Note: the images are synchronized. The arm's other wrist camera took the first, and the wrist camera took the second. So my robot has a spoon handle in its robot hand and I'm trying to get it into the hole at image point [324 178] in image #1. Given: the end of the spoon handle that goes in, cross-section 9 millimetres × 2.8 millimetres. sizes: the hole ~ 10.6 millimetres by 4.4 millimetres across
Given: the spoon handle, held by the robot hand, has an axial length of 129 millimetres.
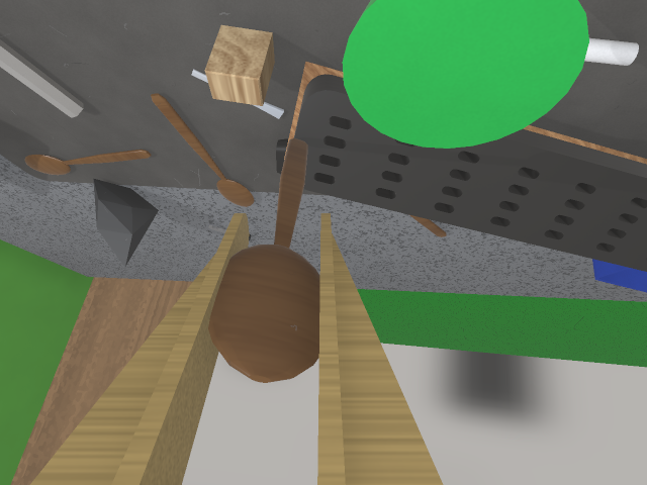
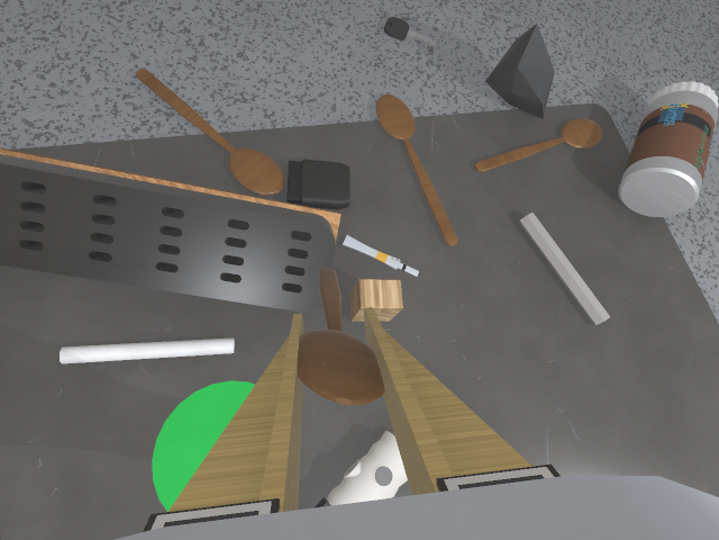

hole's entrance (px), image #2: (300, 236)
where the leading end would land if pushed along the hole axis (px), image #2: (326, 269)
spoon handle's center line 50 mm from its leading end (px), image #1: (291, 187)
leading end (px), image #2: (327, 269)
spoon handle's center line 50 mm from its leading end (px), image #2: (330, 297)
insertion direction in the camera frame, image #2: [-0.10, -0.23, 0.97]
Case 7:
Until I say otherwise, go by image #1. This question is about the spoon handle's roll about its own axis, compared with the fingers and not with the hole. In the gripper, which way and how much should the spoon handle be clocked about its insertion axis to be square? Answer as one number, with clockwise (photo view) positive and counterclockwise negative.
-19°
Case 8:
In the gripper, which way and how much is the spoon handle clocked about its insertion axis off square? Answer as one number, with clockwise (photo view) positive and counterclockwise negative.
19°
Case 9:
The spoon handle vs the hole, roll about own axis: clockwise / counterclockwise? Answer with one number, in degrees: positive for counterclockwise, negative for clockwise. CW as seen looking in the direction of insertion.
-4
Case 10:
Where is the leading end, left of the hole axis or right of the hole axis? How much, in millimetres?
left, 13.0 mm
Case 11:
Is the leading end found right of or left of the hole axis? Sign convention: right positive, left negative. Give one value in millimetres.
-13.0
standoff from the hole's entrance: 0.2 mm
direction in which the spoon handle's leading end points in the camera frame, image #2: [-0.10, -0.23, 0.97]
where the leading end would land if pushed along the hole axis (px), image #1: (299, 141)
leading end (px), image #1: (299, 141)
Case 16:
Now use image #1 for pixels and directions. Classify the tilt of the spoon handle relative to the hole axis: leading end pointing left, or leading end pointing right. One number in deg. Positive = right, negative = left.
0
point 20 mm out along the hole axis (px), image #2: (299, 242)
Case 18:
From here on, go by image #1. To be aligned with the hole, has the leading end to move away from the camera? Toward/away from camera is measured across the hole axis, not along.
yes
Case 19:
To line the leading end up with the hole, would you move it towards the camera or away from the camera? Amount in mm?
away, 17.1 mm
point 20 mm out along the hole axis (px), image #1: (324, 196)
